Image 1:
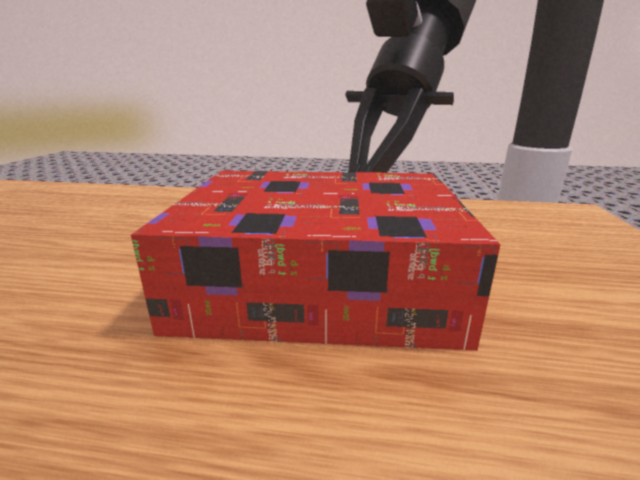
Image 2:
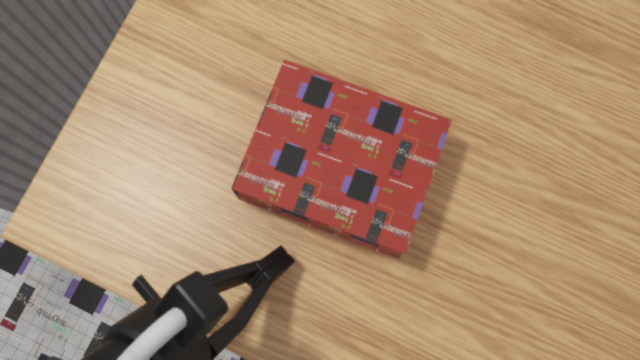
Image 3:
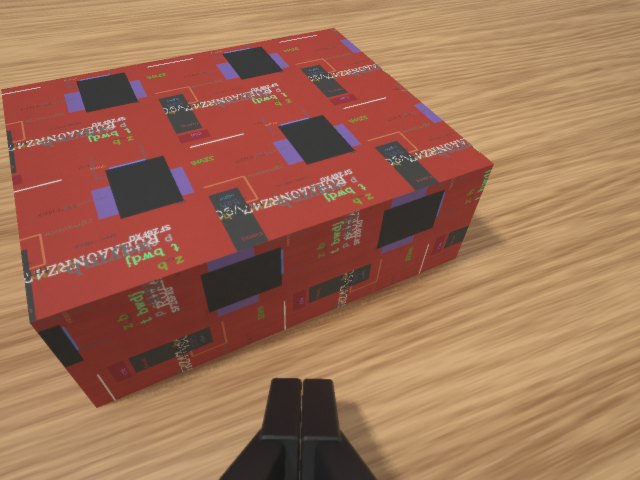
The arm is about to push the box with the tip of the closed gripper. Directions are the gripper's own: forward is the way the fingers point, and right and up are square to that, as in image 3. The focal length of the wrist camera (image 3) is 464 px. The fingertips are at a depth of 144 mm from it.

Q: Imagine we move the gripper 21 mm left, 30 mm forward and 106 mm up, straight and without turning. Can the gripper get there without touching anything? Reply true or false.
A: false
